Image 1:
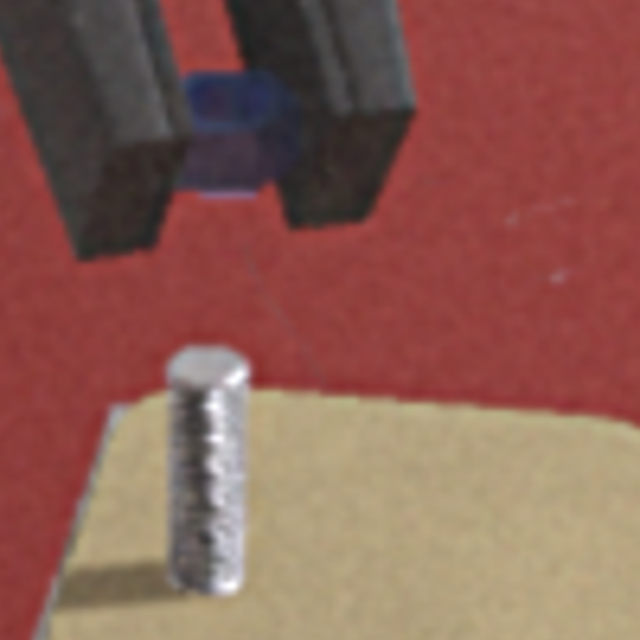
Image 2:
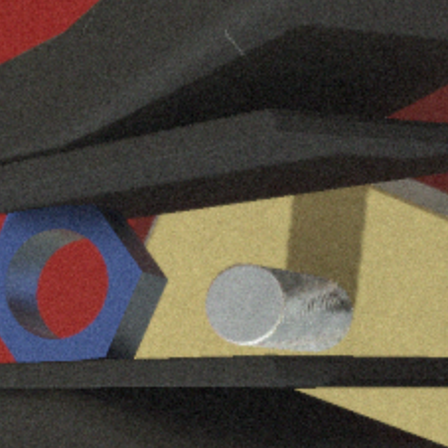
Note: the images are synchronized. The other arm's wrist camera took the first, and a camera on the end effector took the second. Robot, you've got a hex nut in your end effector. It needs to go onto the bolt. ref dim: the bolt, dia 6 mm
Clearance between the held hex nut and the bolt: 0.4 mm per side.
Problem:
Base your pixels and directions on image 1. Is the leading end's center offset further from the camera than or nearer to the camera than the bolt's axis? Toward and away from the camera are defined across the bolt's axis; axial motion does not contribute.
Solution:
nearer

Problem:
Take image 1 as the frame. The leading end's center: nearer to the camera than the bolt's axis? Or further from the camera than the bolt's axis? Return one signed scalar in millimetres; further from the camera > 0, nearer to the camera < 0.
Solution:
-4.0

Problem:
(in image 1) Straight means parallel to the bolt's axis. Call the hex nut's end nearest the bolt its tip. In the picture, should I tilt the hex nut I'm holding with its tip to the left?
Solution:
Yes
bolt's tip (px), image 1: (207, 365)
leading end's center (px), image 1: (225, 164)
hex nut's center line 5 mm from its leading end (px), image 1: (222, 101)
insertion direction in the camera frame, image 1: [0.00, 0.86, 0.50]
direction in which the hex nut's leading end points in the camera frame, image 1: [0.05, 0.87, 0.50]
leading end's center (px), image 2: (86, 291)
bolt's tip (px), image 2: (243, 304)
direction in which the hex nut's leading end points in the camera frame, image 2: [0.49, 0.05, 0.87]
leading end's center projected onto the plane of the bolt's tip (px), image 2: (186, 304)
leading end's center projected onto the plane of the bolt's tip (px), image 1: (223, 393)

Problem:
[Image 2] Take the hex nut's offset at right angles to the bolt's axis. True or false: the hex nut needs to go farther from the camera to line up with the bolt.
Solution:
False

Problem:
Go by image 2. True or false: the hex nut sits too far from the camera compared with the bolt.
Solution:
True

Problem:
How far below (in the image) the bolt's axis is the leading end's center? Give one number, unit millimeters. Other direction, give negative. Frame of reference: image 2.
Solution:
0.6

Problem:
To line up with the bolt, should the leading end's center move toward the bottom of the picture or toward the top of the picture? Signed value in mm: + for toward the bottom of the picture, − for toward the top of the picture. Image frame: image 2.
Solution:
-0.6
